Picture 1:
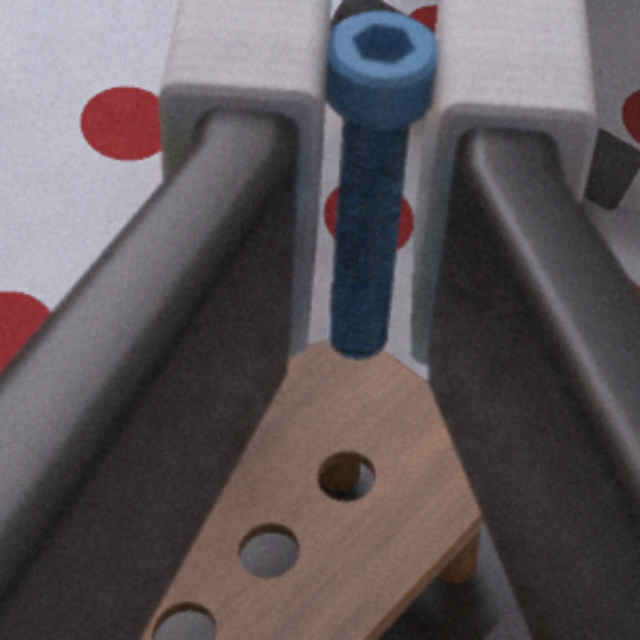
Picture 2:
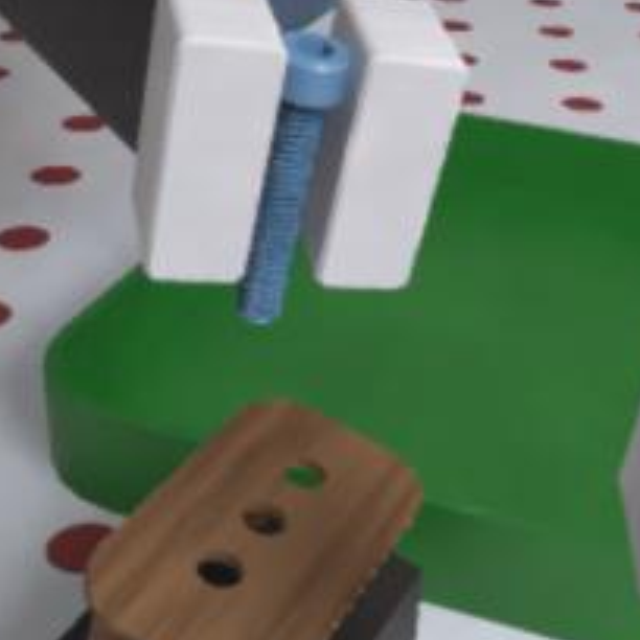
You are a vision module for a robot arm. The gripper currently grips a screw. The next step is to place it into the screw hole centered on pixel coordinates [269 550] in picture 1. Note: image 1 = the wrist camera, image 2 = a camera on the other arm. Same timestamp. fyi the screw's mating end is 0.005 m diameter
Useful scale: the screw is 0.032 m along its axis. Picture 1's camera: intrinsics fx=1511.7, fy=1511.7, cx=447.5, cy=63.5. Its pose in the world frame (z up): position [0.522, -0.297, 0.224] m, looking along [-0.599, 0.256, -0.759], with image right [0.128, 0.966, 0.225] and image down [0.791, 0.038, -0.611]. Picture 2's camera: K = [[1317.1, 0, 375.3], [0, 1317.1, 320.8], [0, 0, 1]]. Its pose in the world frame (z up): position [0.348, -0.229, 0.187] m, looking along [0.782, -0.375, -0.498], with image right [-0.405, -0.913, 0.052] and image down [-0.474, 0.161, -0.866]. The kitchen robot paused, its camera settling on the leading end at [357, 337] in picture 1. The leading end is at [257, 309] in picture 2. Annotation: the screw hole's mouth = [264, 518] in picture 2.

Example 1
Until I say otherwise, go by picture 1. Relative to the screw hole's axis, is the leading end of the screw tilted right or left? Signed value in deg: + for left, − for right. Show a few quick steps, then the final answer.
Leading end at [357, 337]
30 mm back along its center line: [381, 62]
If it were straight, that would be at [356, 61]
The difference has a component of 25.4 px right
At about 14.69 px/mm, that's 25.4 / 14.69 = 1.7 mm
Its back end leans asin(1.7 / 30) = 3° that way, so its leading end points left
Answer: +3
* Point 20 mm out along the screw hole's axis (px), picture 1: [259, 427]
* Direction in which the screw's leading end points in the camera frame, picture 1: [-0.09, 0.74, 0.66]
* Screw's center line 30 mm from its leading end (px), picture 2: [310, 63]
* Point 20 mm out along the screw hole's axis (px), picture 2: [303, 399]
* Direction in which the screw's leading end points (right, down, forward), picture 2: [-0.22, 0.78, 0.59]
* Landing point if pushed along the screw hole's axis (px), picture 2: [198, 517]
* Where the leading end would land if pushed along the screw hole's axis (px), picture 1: [358, 550]
